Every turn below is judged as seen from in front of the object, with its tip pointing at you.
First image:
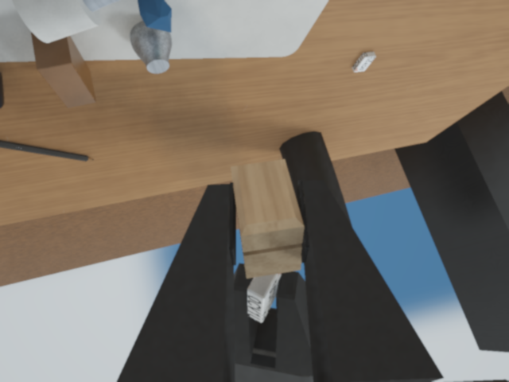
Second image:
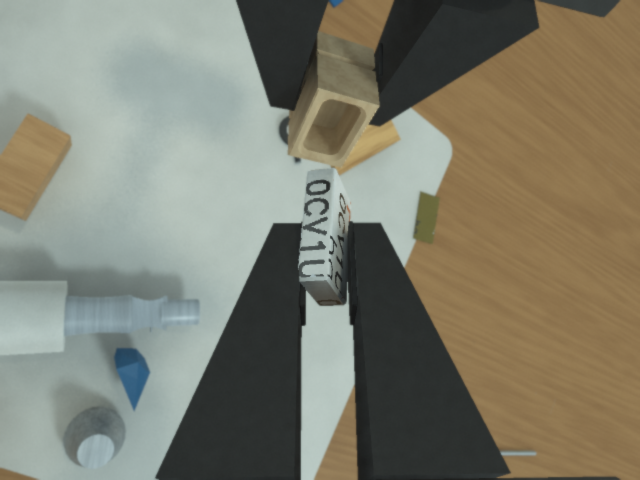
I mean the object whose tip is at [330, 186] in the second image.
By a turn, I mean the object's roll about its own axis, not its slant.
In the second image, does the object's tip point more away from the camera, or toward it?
away

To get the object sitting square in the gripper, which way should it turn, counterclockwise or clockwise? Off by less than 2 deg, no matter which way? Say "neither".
counterclockwise
